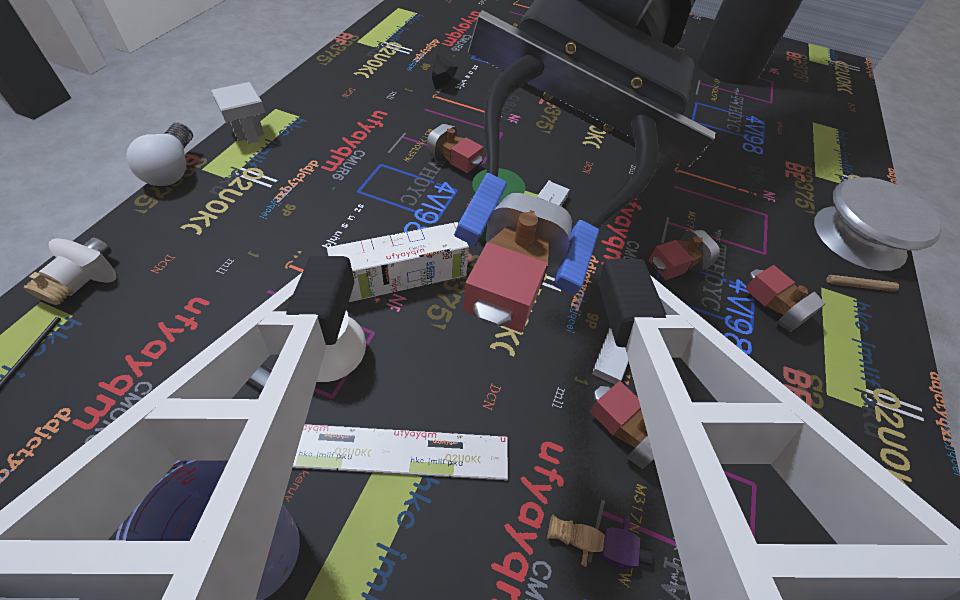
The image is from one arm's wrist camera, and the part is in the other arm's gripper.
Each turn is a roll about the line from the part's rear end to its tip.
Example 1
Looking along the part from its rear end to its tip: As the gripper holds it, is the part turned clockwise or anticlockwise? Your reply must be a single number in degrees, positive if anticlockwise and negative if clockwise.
-12.9

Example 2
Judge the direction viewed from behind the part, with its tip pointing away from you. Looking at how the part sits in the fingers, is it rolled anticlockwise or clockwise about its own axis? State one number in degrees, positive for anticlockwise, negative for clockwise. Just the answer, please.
-12.9

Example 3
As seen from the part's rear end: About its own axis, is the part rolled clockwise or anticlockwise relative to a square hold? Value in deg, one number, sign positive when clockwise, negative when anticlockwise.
12.9
